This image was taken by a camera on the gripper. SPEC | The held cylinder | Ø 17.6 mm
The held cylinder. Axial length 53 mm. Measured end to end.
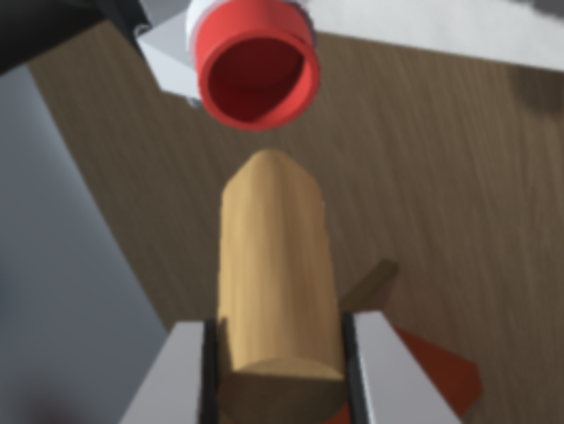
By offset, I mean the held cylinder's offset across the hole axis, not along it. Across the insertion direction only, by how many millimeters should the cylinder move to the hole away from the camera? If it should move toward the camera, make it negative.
-12 mm
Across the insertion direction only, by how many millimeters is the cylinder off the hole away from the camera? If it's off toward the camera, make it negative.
+12 mm
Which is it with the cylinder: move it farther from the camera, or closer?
Move it closer to the camera, 12 mm.
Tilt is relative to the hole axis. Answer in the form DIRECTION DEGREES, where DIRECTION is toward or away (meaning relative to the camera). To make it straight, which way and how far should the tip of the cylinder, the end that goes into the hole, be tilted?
toward 4
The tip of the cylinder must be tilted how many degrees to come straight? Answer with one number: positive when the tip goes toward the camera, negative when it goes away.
+4°
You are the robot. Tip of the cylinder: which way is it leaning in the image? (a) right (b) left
a
